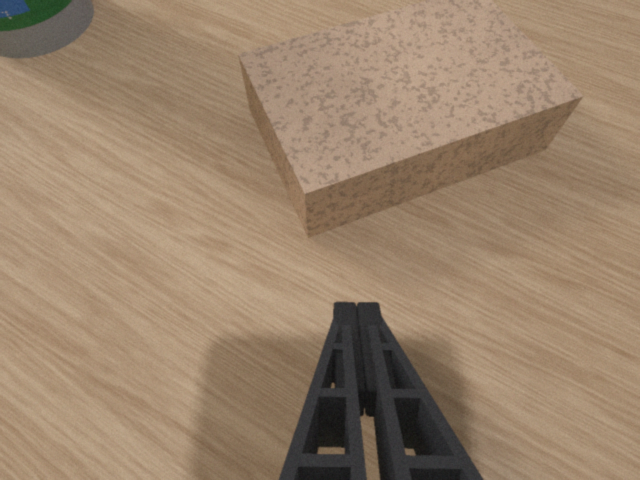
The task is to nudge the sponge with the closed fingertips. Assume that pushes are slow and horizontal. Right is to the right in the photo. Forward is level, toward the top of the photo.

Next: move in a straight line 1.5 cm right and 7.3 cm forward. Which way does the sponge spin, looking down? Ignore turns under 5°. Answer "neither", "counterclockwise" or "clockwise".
clockwise

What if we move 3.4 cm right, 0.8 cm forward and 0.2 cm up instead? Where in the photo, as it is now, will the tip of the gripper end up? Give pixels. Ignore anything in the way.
(460, 288)

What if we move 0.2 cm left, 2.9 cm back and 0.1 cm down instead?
(351, 409)

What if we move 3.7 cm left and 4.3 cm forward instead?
(251, 201)
